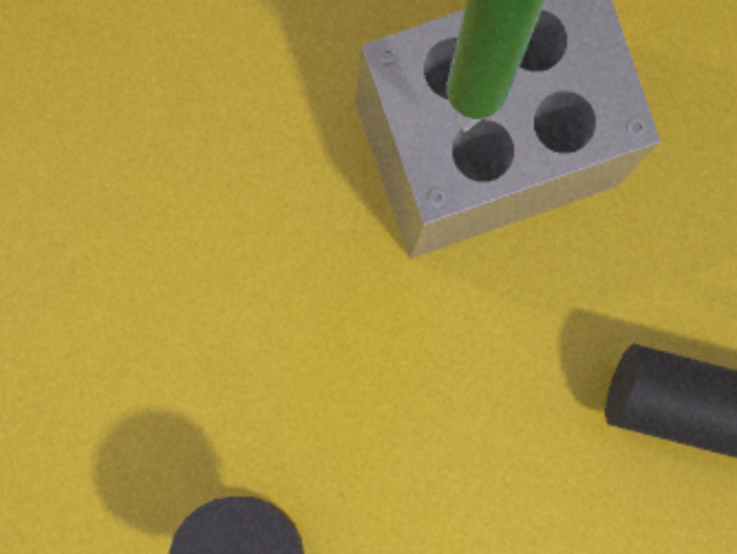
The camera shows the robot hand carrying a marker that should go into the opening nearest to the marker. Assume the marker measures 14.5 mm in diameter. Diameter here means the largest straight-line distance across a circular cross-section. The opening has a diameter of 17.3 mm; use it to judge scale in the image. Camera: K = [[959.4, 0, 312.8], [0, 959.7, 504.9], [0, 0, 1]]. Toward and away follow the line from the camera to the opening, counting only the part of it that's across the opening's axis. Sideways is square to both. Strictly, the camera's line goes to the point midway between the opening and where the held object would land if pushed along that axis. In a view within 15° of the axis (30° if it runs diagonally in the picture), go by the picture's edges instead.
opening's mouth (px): (483, 150)
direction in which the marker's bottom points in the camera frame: [0.03, 0.00, 1.00]
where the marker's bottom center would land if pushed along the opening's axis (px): (455, 151)
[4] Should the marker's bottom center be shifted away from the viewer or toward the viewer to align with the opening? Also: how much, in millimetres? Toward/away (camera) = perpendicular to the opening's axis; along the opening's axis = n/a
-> away, 3.3 mm
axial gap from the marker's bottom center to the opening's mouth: 16.3 mm
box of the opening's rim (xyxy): [452, 119, 514, 182]
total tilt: 2 degrees
